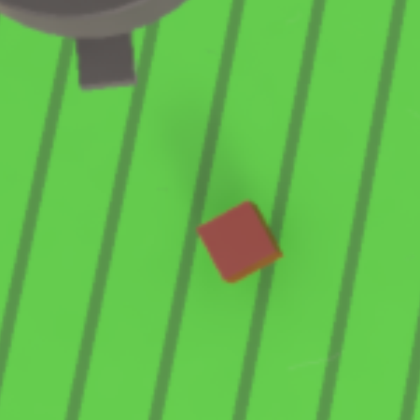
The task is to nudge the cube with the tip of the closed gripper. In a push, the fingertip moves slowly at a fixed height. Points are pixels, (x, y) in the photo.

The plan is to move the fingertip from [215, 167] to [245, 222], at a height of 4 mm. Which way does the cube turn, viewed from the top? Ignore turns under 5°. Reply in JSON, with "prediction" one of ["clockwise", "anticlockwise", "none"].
{"prediction": "clockwise"}
